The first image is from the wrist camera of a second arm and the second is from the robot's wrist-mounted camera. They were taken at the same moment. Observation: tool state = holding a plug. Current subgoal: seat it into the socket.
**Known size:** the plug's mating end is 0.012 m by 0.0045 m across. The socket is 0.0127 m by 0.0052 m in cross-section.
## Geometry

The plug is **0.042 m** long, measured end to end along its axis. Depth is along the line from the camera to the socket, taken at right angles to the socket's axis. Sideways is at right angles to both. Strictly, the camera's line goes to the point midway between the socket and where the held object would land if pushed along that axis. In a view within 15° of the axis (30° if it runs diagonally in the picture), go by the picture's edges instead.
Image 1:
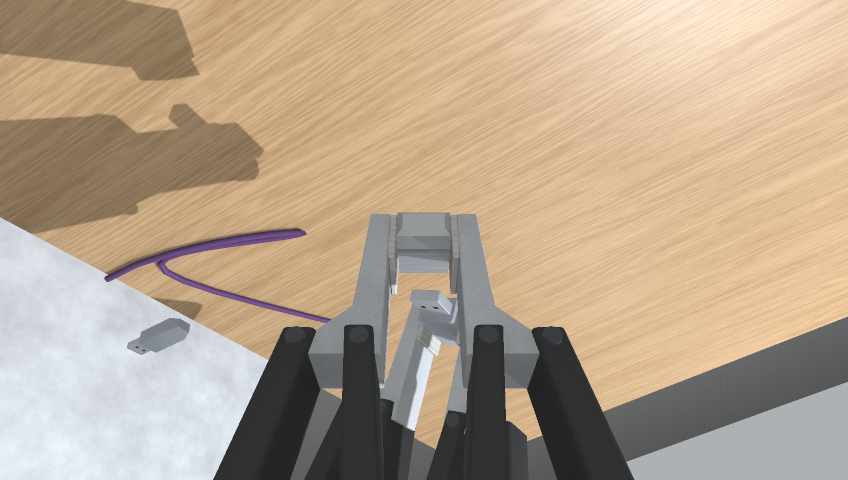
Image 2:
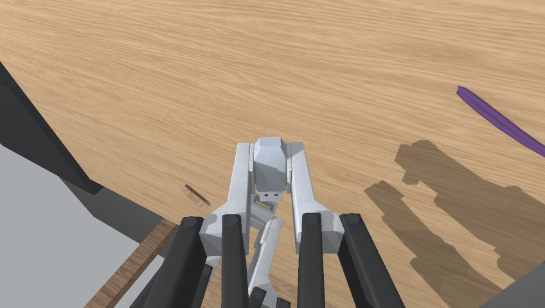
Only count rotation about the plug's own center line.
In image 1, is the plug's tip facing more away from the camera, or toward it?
Toward

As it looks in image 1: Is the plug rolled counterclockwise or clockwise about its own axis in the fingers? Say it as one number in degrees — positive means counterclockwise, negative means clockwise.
0.0
